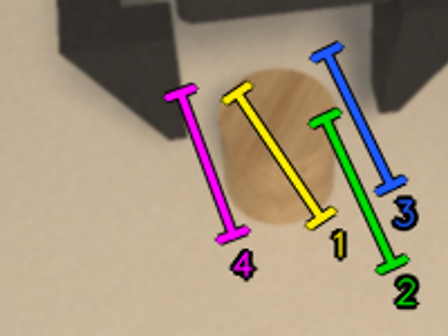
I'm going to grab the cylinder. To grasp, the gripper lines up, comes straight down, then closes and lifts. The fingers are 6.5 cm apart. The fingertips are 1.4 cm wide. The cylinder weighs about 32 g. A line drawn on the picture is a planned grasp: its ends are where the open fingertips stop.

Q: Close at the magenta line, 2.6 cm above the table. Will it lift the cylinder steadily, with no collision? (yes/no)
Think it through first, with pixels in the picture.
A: Open fingertips: [180, 92] and [233, 235]
Way in: clear.
The fingers overlap it by 1.3 cm from their tips.
They only catch its edge, so the first finger pushes it aside.
Answer: no
